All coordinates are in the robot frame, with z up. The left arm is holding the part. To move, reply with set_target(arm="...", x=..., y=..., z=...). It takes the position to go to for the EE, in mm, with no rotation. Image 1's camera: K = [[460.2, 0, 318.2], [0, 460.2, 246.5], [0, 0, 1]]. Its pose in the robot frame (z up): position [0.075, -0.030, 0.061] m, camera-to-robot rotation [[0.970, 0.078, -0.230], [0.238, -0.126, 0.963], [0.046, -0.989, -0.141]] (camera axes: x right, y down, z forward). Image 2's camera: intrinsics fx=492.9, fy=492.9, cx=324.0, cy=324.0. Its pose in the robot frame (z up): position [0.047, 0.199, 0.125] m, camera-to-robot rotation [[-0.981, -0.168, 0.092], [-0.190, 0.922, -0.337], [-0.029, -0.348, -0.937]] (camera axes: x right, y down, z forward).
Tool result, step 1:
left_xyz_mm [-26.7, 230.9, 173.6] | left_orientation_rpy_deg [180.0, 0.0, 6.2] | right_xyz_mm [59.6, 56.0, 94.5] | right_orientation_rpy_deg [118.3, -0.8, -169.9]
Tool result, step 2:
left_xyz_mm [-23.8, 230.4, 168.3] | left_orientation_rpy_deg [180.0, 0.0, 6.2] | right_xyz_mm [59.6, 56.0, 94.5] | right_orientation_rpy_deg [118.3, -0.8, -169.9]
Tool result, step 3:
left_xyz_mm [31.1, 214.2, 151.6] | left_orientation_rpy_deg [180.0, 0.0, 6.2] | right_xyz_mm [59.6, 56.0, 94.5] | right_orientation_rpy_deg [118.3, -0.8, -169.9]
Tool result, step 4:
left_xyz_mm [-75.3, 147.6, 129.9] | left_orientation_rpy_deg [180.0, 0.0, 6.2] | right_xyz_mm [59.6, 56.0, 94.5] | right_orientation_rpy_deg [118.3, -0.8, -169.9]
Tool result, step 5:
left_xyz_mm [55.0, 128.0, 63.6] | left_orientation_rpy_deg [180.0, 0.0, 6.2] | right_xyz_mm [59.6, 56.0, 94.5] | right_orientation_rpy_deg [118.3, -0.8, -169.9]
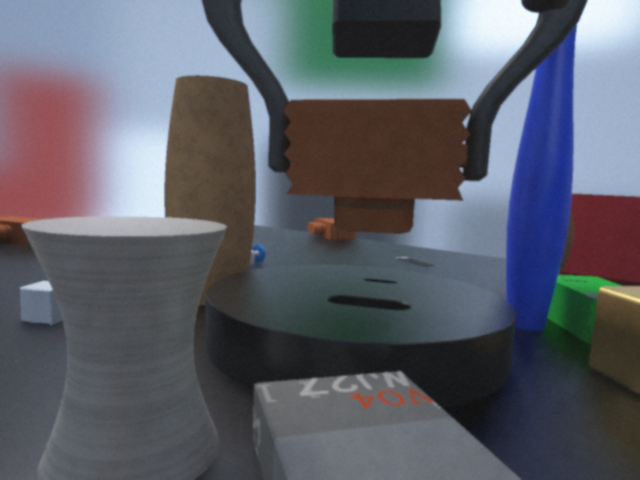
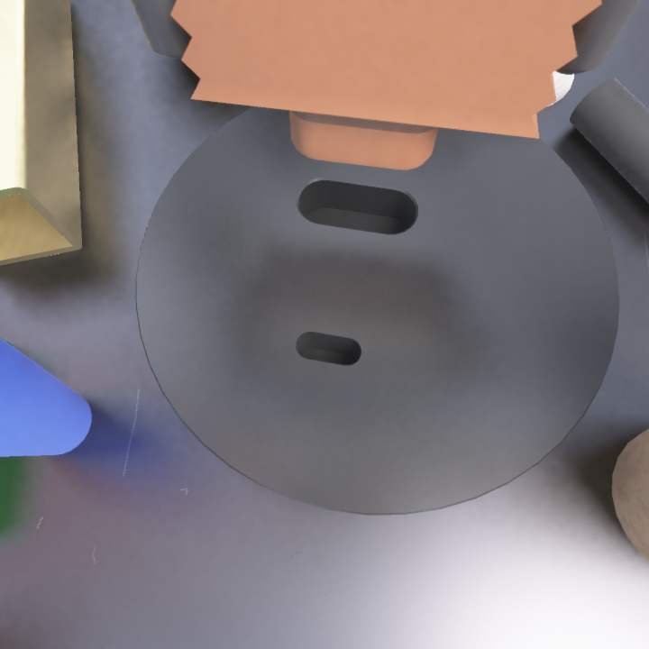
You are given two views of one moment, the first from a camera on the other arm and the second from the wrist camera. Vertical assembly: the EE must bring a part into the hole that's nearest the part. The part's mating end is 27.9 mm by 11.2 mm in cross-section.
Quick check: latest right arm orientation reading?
[118.3, -0.8, -169.9]
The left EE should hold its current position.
set_target(arm="left", x=55.0, y=128.0, z=63.6)
